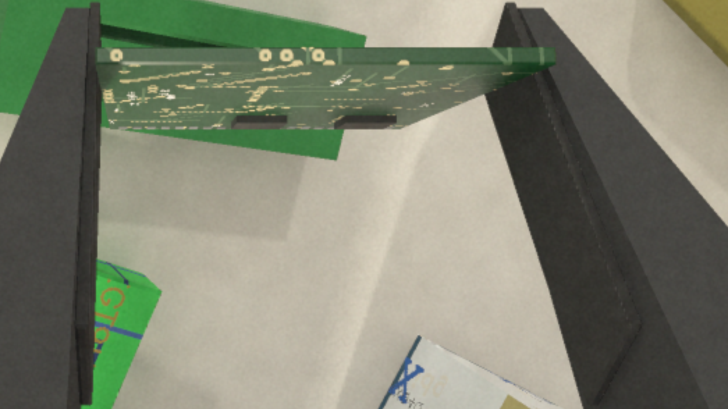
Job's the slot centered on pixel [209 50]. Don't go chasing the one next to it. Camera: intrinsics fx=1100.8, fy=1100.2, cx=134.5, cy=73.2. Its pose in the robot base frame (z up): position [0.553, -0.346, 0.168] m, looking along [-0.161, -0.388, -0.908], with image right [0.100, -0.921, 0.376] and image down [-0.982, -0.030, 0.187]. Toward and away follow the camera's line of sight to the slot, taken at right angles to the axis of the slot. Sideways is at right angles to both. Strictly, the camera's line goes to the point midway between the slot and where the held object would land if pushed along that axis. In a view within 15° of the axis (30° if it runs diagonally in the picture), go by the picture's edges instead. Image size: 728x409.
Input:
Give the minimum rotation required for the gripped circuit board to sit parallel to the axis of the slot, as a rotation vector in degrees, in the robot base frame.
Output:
[23, -18, 0]

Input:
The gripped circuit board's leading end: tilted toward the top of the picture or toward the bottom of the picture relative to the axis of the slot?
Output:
Down

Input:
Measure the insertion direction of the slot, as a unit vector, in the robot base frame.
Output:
[0.00, 0.00, -1.00]

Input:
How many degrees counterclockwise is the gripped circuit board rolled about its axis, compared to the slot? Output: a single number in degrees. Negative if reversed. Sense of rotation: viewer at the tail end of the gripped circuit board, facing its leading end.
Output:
9

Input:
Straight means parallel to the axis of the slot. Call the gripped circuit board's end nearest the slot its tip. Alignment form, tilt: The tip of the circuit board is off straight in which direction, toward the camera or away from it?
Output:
The tip is off straight by 28° away from the camera.

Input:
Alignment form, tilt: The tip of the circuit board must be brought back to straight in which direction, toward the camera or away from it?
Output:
The tip must be brought back 28° toward the camera.
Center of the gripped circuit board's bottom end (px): [254, 124]
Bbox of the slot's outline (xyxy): [86, 21, 321, 76]
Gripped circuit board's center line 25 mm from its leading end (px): [276, 103]
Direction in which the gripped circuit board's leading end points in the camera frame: [0.00, 0.15, 0.99]
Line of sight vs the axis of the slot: 28°
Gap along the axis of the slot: 19.0 mm
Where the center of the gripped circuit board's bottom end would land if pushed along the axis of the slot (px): [198, 97]
